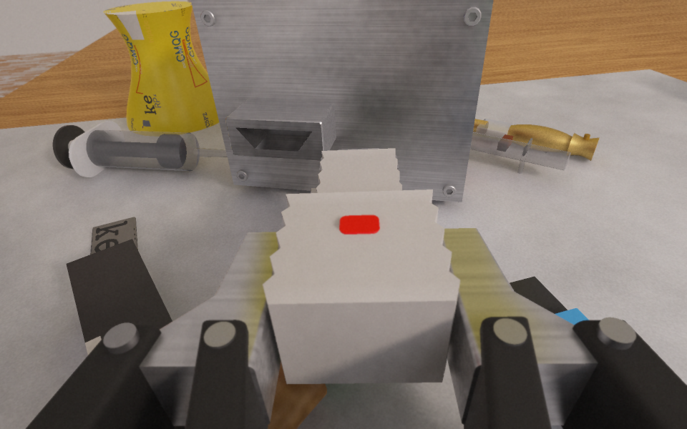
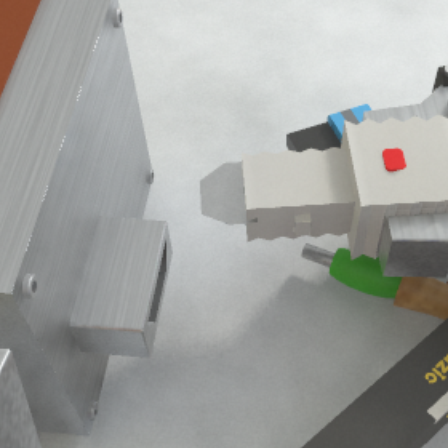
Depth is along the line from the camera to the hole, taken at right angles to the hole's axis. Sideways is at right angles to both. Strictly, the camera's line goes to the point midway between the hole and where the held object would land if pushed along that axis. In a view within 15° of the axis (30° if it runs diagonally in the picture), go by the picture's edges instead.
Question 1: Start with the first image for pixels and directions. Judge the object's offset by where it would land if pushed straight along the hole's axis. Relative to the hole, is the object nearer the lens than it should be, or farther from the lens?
Nearer
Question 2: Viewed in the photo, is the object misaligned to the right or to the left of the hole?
Right
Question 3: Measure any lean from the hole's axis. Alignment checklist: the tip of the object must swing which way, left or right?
right
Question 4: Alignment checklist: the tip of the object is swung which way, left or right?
left
